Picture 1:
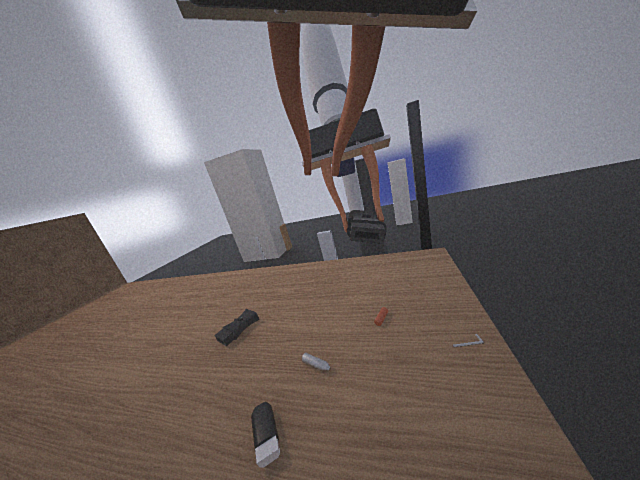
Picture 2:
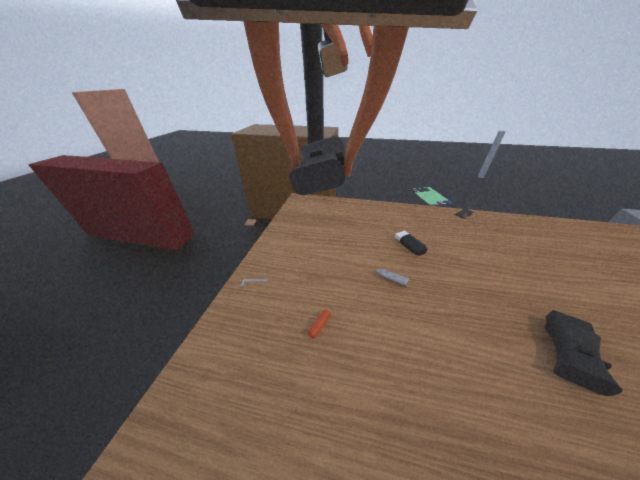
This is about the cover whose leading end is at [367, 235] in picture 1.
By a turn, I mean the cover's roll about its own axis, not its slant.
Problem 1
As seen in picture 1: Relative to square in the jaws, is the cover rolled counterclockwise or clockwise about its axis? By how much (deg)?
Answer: Clockwise, 19°

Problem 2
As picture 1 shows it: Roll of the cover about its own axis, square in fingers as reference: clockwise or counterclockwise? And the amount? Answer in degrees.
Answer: Clockwise, 19°

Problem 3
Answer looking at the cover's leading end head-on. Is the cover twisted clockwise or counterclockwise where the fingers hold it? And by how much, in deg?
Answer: Clockwise, 19°

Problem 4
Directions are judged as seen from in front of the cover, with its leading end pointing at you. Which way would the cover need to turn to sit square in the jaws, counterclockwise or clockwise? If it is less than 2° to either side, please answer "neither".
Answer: Counterclockwise
